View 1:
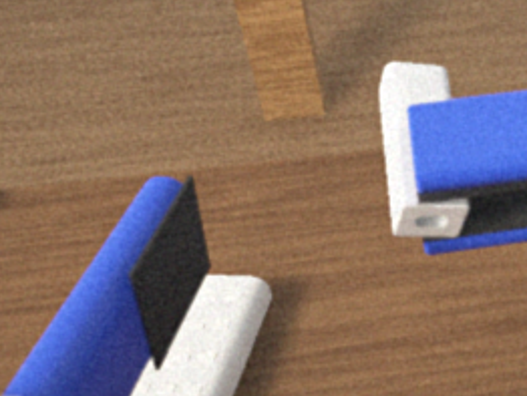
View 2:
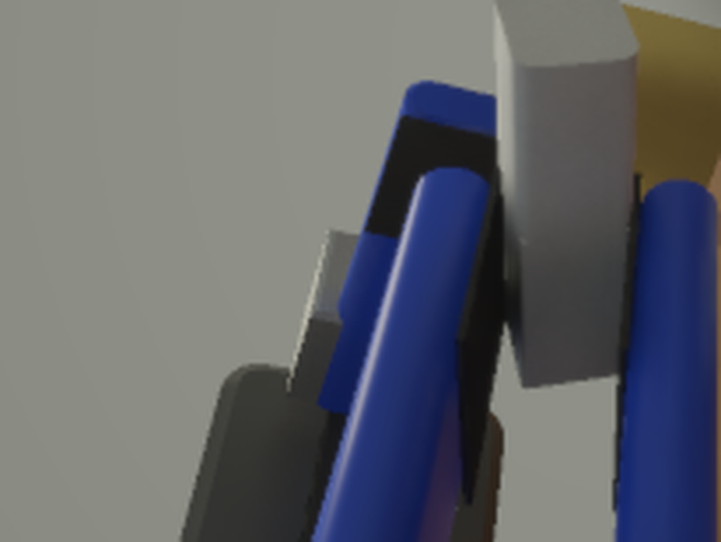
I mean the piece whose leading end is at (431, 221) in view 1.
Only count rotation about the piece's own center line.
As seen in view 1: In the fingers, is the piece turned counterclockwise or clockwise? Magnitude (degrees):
16 degrees clockwise
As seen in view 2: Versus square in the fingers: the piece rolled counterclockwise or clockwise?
Counterclockwise
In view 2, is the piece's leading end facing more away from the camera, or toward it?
Away
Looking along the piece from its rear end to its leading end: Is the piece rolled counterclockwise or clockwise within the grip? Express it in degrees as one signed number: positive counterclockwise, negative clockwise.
16
